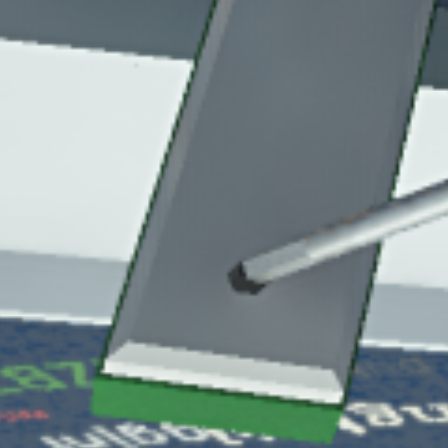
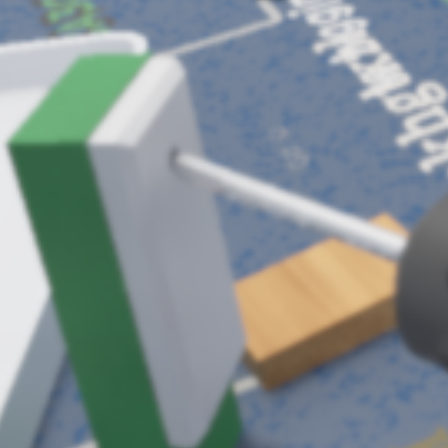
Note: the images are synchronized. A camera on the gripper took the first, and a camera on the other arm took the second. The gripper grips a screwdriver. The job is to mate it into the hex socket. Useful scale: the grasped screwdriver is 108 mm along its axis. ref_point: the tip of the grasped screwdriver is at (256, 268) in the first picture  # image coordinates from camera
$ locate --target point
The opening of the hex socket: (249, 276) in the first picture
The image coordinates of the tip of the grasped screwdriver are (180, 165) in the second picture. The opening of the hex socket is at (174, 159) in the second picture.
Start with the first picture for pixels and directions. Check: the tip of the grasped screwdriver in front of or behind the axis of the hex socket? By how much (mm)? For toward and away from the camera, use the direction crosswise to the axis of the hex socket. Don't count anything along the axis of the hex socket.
behind, 1 mm
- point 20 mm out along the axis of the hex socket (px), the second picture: (315, 156)
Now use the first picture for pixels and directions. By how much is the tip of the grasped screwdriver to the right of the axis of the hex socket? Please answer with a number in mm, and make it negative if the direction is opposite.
0
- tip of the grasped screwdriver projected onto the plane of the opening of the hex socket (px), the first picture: (255, 271)
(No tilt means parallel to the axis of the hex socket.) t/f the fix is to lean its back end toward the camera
false
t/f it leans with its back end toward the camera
true
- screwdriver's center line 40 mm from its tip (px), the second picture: (396, 248)
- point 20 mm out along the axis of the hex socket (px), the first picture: (270, 195)
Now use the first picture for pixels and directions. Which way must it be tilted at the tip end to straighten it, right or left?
right
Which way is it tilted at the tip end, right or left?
left
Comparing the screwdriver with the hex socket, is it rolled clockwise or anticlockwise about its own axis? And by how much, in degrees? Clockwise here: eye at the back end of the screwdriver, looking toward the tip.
Unclear from this view: somewhere between 9° clockwise and 20° anticlockwise. A closer look or another angle would help.
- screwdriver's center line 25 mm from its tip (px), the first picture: (418, 208)
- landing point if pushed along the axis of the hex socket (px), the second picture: (174, 165)
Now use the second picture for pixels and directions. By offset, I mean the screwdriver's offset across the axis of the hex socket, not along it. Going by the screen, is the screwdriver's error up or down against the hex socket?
The error is down on the screen.
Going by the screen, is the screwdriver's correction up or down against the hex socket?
The correction is up on the screen.
